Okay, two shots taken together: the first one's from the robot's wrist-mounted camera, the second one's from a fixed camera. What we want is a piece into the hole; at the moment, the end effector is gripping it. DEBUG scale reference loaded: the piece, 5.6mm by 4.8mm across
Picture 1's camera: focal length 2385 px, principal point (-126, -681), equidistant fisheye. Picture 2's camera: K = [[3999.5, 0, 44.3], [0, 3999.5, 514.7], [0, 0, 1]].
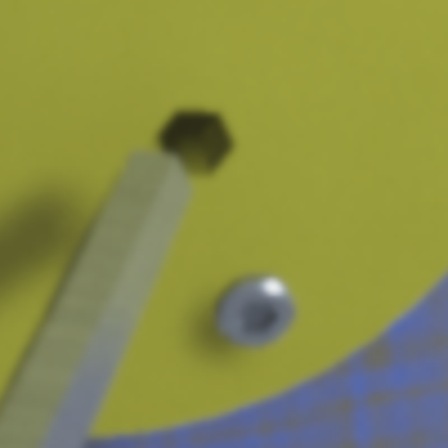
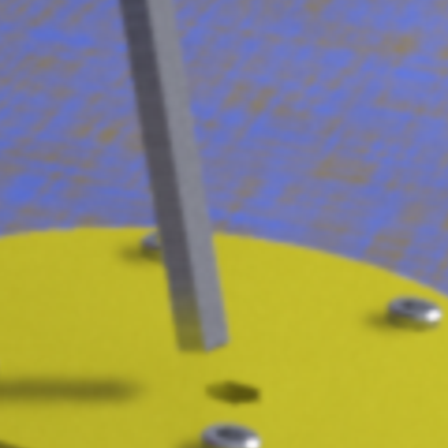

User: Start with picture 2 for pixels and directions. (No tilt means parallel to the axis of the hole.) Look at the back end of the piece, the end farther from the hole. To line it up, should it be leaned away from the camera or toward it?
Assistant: Toward it

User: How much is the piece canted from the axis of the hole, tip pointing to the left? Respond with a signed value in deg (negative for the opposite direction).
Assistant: -15
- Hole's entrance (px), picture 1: (193, 144)
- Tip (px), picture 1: (153, 182)
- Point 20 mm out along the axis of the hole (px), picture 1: (230, 285)
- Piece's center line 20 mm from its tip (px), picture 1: (87, 322)
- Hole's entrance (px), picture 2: (232, 392)
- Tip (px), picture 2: (203, 346)
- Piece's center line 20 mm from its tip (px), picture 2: (168, 139)
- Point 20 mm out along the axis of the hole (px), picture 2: (254, 192)
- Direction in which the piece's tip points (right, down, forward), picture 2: [0.17, 0.94, 0.28]
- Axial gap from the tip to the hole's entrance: 4.2 mm
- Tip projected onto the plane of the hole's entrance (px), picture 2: (199, 387)
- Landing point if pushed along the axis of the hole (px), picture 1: (147, 154)

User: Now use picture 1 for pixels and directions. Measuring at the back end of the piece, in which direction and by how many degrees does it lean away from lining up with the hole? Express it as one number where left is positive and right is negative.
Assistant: +16°
